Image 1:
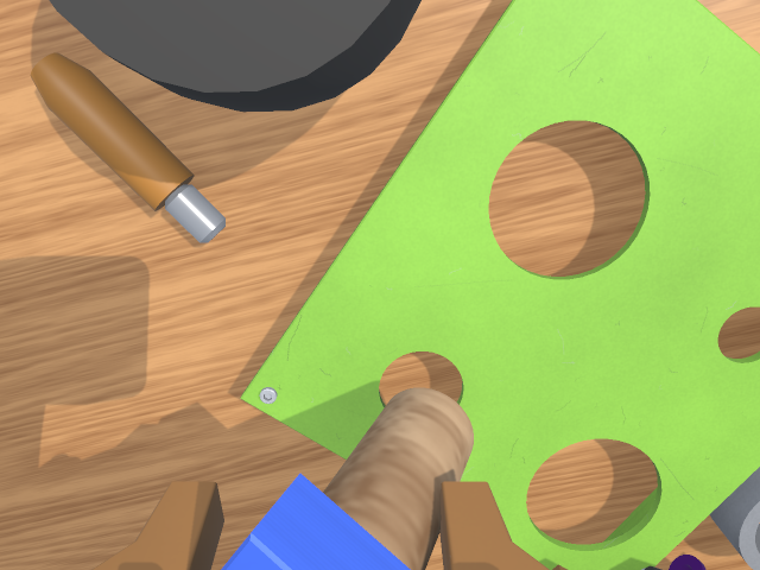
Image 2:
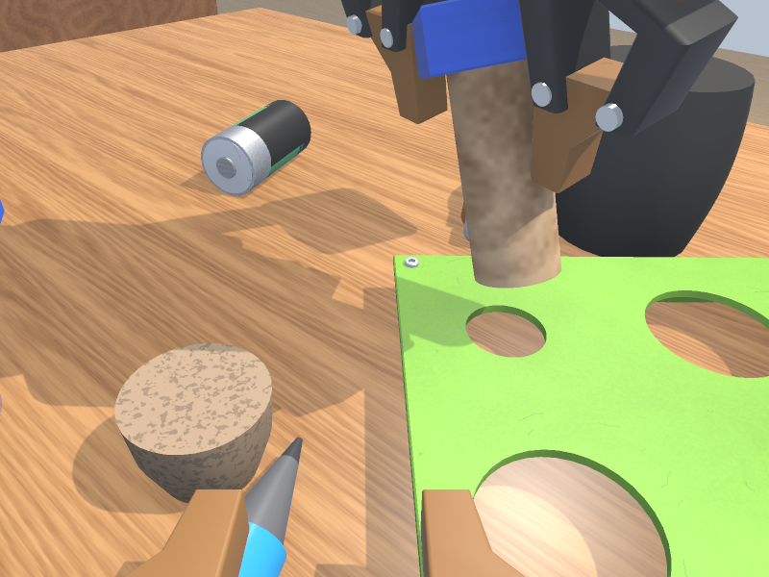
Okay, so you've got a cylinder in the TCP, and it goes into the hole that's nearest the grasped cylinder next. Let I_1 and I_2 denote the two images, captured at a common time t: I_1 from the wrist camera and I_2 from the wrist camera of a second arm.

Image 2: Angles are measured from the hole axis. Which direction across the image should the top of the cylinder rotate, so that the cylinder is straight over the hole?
Right
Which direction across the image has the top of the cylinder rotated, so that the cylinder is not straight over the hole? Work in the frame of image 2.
Left
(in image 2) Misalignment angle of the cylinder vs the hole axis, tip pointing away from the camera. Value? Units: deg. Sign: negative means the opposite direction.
-13
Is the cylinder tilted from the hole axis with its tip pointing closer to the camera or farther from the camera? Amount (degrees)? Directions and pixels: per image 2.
Closer, 13°
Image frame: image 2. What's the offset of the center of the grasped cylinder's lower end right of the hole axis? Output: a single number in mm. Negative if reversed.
0
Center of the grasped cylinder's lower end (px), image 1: [426, 430]
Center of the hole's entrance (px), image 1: [421, 389]
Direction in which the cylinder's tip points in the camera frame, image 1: [0.36, -0.29, 0.89]
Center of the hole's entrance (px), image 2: [505, 329]
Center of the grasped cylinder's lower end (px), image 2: [517, 272]
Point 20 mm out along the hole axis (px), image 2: [518, 269]
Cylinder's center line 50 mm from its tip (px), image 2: [493, 64]
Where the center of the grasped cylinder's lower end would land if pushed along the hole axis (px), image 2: [505, 329]
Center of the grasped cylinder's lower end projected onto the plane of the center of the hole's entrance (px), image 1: [421, 390]
